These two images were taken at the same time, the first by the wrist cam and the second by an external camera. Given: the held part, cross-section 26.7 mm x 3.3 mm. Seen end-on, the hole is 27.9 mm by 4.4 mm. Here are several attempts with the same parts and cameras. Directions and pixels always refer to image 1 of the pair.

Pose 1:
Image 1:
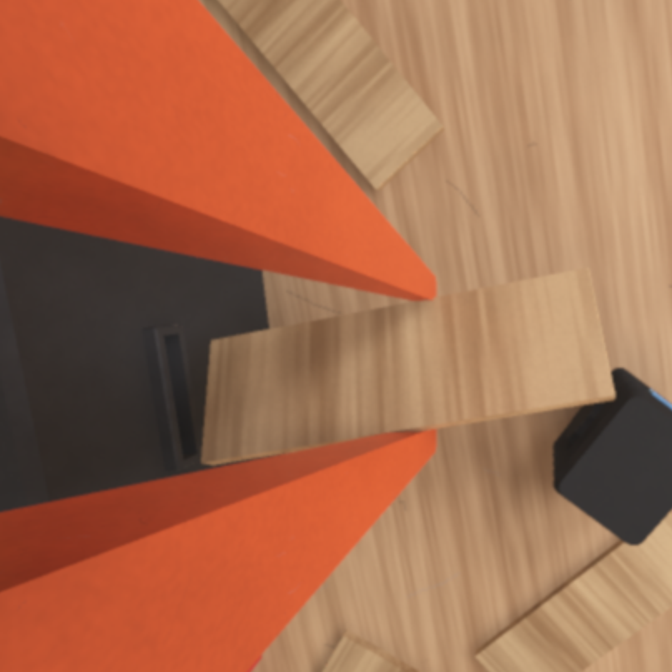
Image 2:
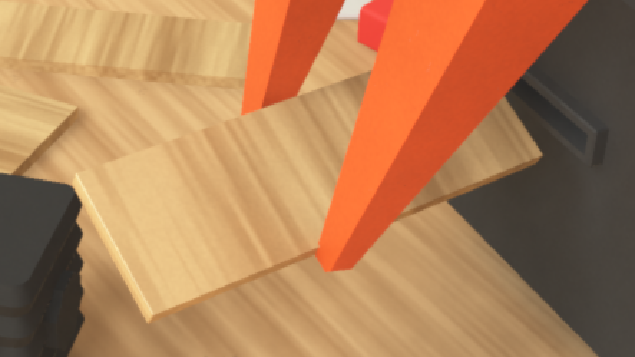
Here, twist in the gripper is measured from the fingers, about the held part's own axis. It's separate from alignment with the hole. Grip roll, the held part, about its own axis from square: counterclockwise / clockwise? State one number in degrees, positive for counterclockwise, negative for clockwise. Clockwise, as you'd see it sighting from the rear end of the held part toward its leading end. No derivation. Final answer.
-19

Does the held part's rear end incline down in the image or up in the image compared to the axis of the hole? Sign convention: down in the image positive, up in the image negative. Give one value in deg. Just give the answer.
-8

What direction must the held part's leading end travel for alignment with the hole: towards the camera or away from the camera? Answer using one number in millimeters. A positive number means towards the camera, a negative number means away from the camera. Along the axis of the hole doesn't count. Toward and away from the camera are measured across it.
-3.7

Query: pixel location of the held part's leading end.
(211, 401)

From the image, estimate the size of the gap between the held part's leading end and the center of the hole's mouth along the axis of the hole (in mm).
9.7 mm

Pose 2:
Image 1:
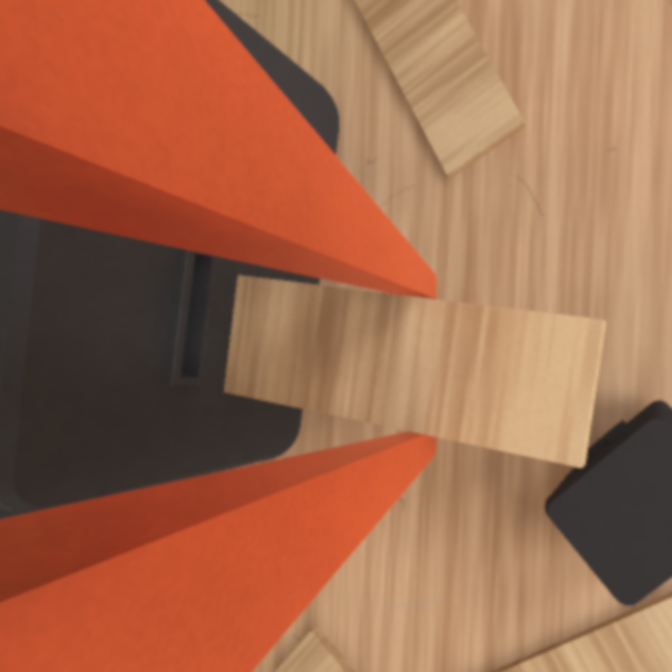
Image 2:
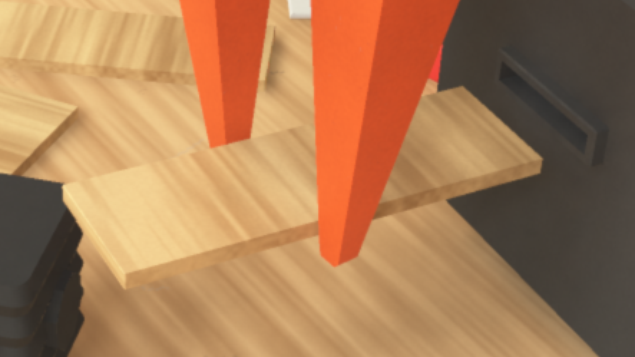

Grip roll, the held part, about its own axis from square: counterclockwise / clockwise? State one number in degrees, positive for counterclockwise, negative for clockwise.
0

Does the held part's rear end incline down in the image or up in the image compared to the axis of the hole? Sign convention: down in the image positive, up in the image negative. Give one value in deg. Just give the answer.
0

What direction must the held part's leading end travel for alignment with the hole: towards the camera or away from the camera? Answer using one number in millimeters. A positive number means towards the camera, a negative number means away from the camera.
5.1

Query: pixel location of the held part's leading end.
(236, 334)

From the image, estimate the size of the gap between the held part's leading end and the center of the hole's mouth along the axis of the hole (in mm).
6.6 mm

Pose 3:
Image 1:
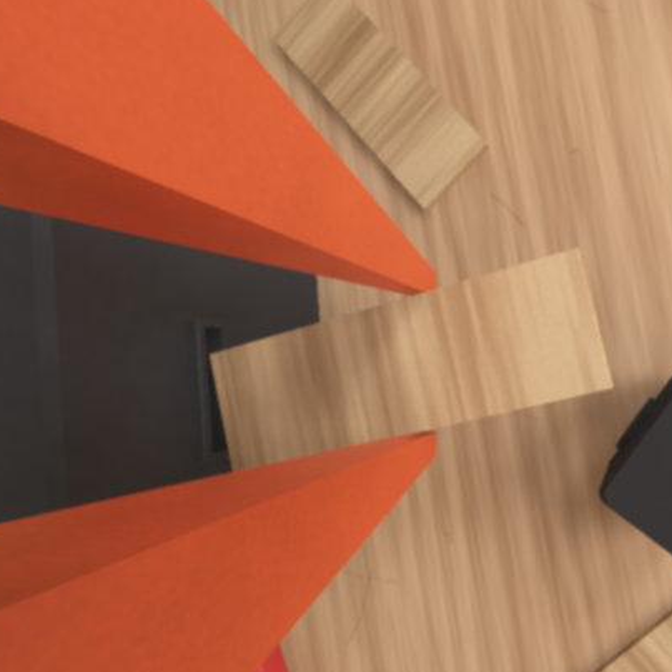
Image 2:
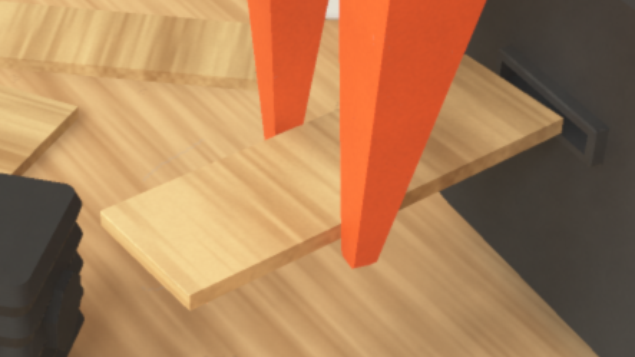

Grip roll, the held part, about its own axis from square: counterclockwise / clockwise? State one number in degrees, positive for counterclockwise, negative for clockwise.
-1

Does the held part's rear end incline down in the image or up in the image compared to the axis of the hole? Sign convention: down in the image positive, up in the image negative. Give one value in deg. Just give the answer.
-9

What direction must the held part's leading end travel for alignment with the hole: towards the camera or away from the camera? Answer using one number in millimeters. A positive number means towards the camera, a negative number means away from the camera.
-0.5

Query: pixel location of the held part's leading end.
(226, 413)

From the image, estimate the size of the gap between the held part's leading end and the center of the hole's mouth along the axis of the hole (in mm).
2.8 mm

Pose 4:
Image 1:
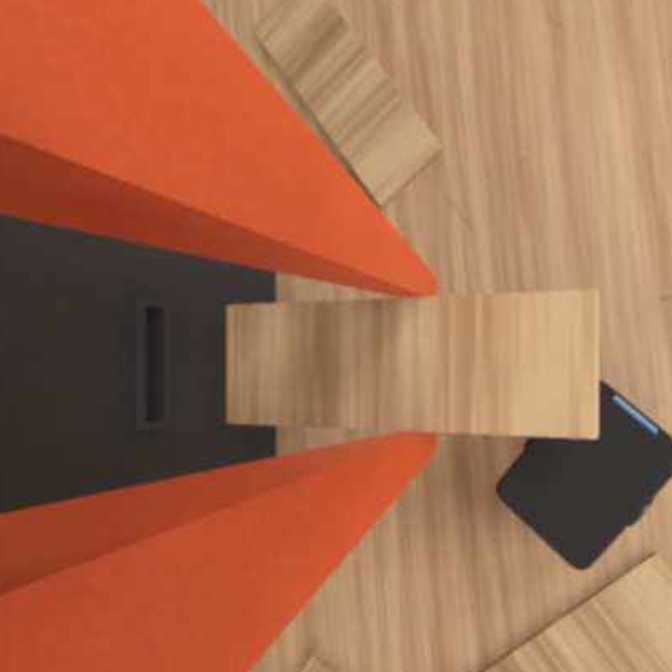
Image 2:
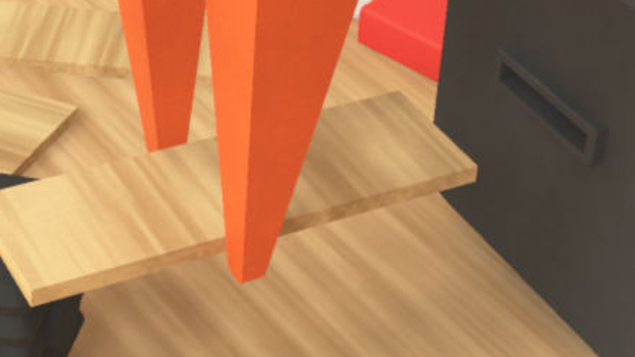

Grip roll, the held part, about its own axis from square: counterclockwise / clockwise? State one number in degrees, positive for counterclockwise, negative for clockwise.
0

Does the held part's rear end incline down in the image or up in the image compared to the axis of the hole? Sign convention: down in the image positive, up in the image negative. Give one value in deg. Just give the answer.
0

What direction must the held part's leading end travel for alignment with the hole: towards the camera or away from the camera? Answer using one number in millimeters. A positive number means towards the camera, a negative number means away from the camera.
0.0

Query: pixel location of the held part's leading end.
(232, 364)

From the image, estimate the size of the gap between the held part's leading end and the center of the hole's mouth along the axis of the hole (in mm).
23.2 mm
